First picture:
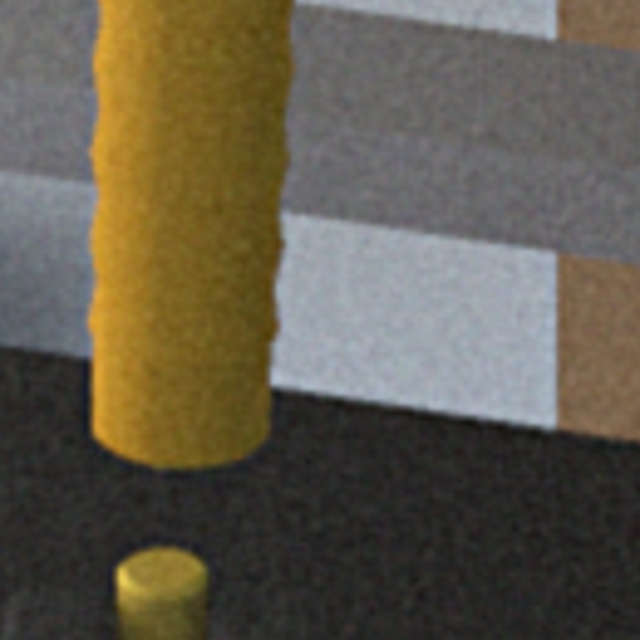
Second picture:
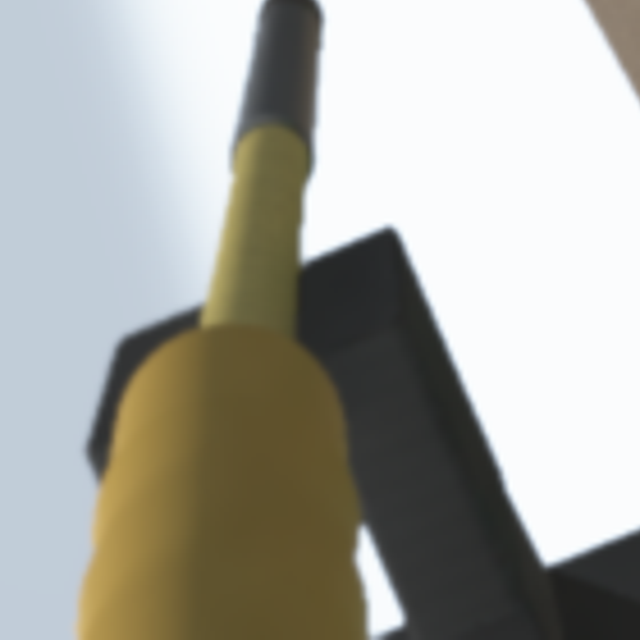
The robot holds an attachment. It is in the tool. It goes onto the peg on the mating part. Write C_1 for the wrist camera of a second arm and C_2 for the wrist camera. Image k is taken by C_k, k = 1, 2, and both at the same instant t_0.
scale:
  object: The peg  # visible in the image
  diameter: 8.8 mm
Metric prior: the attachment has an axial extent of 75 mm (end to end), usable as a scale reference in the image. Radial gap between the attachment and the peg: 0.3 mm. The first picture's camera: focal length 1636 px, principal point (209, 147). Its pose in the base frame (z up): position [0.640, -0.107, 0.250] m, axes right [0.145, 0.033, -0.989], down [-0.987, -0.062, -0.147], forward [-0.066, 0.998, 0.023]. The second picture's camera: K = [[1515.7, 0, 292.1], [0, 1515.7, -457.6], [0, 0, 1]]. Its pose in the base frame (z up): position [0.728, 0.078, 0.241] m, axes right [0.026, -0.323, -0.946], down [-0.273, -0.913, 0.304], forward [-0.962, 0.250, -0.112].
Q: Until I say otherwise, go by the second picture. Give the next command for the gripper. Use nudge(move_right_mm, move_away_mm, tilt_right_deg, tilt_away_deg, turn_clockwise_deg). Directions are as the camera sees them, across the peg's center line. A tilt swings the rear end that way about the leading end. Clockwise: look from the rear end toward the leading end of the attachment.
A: nudge(0.3, 4.1, -3, -1, 0)
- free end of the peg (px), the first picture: (162, 568)
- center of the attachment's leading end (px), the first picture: (180, 425)
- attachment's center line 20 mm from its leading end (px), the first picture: (187, 233)
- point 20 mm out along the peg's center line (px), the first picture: (160, 377)
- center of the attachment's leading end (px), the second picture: (230, 435)
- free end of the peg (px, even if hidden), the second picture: (240, 397)
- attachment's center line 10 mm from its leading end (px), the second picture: (227, 522)
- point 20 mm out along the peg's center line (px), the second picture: (220, 549)
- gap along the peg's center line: 13.3 mm
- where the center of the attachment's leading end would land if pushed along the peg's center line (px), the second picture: (243, 346)
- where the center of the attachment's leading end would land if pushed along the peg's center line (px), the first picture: (181, 549)

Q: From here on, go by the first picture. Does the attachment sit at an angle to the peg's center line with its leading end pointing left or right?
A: left

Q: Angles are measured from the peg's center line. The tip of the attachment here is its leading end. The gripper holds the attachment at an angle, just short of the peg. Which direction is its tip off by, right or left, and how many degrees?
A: Left, 2 degrees

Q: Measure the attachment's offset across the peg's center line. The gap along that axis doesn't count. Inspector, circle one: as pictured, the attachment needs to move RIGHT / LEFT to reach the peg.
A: Left
